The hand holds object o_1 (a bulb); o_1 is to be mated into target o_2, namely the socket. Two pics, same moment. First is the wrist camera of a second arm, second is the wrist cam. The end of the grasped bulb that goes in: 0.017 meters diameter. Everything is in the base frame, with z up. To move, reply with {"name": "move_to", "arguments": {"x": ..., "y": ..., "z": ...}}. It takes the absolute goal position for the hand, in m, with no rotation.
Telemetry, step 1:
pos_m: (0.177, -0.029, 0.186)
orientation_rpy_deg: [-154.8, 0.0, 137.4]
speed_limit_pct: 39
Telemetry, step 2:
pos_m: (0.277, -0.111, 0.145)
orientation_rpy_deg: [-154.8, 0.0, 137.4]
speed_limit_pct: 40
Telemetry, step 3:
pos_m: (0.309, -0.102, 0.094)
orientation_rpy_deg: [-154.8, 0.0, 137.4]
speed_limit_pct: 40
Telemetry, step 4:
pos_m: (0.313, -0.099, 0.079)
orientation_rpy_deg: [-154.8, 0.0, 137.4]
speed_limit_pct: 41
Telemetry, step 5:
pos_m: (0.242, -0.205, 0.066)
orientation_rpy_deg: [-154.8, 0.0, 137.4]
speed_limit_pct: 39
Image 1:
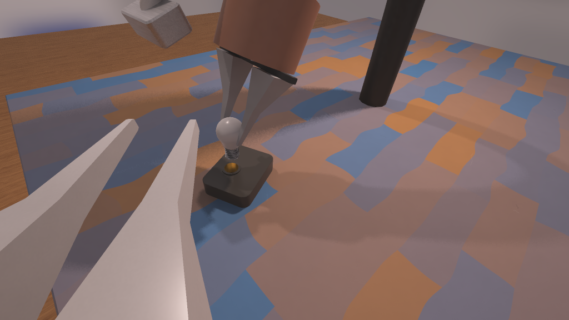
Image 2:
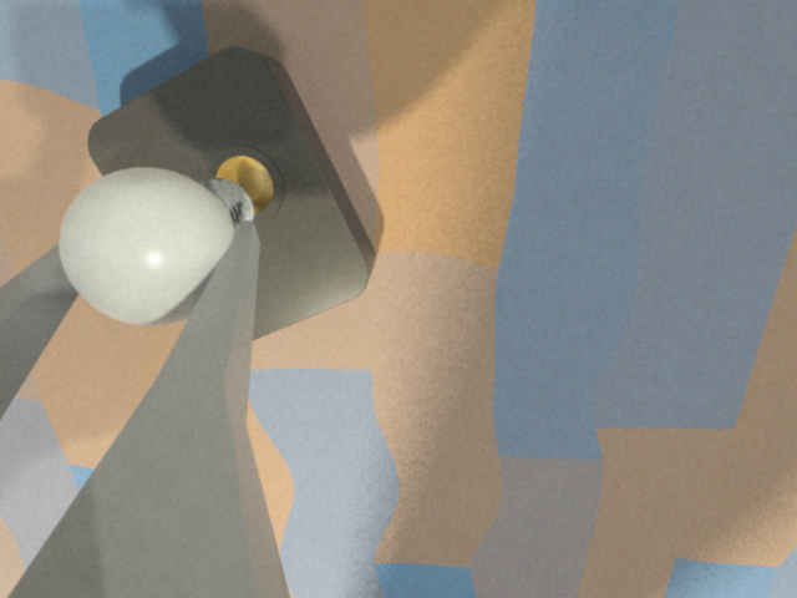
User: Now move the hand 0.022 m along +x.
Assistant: {"name": "move_to", "arguments": {"x": 0.264, "y": -0.205, "z": 0.066}}
